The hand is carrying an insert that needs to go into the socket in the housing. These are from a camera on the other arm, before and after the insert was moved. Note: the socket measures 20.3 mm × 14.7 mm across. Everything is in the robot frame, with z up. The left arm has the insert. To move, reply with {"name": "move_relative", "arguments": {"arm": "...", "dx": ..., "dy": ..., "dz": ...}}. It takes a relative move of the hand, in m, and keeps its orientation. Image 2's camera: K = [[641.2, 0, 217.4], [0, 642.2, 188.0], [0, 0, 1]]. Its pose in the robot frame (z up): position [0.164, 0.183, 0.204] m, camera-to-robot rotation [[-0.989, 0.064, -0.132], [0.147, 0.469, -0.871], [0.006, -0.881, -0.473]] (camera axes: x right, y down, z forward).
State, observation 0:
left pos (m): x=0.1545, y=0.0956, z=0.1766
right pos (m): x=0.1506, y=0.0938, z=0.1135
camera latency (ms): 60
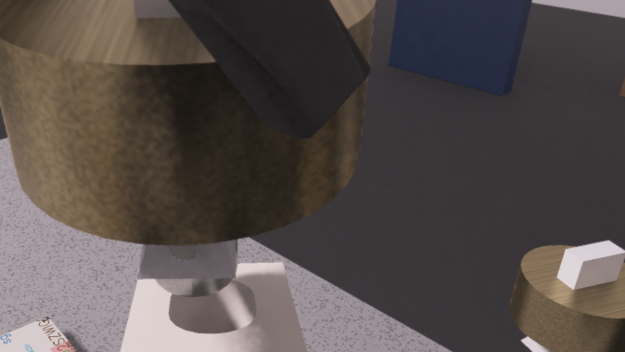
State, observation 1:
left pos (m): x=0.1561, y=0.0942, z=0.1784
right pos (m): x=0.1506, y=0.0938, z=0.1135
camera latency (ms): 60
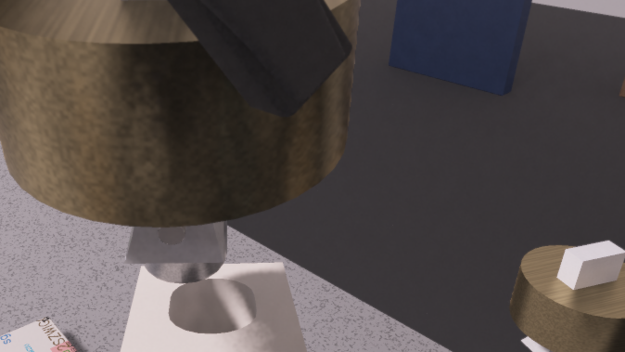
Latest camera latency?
60 ms

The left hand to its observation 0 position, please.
{"name": "move_relative", "arguments": {"arm": "left", "dx": -0.0016, "dy": 0.0014, "dz": -0.0018}}

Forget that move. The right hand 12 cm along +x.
{"name": "move_relative", "arguments": {"arm": "right", "dx": 0.1200, "dy": 0.0000, "dz": 0.0000}}

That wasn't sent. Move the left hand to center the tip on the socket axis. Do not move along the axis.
{"name": "move_relative", "arguments": {"arm": "left", "dx": -0.0040, "dy": 0.0033, "dz": 0.0007}}
